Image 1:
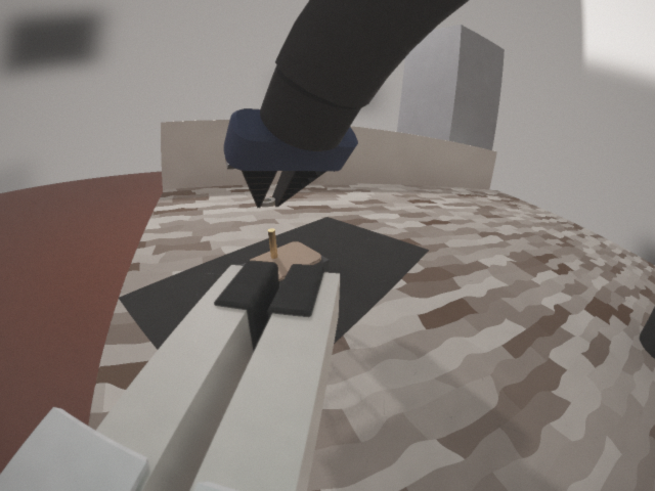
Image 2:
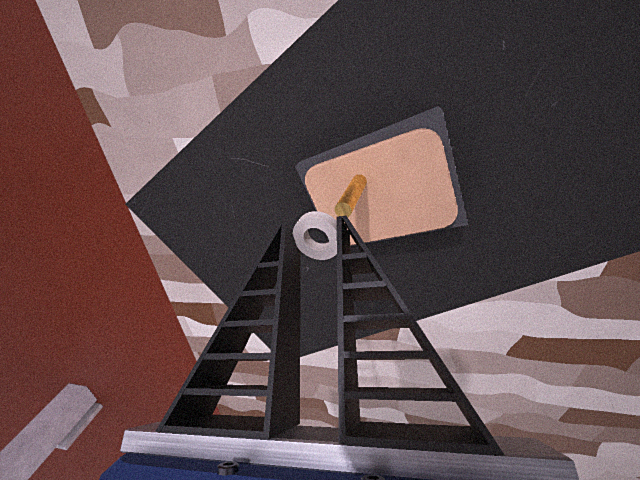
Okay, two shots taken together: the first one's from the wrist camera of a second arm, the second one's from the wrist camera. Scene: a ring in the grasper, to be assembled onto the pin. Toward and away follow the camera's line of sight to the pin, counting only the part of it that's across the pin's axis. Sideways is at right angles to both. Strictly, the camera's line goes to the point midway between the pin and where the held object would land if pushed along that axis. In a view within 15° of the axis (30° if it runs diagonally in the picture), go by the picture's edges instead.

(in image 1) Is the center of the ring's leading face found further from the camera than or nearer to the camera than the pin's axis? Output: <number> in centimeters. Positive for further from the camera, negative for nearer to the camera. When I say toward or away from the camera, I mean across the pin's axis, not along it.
+0.56
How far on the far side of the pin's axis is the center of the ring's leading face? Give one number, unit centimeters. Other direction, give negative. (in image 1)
+0.56
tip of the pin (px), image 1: (271, 230)
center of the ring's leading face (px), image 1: (267, 204)
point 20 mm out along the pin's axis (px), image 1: (269, 213)
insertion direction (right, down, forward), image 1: [0.01, 0.87, 0.49]
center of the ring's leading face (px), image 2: (320, 232)
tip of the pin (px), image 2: (343, 210)
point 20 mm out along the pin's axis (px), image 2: (330, 233)
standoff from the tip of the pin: 2.91 cm
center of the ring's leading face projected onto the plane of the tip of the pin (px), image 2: (341, 198)
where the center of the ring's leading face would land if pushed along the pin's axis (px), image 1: (269, 228)
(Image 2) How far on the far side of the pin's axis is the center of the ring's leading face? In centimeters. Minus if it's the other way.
-0.47
